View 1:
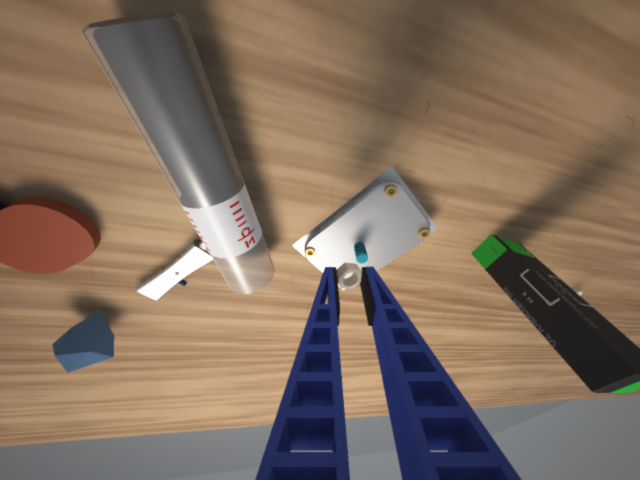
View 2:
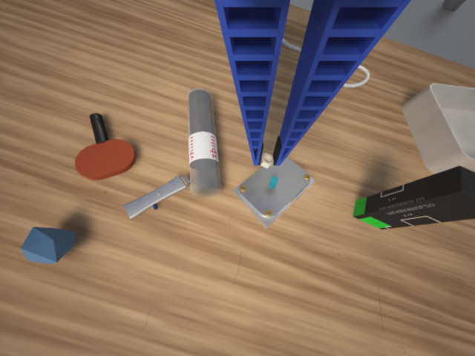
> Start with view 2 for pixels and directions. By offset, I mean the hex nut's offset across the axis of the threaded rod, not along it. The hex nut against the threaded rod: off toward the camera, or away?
away
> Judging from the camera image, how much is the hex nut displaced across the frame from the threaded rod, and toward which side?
11 mm toward the left
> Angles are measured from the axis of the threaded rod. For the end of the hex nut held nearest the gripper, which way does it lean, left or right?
right
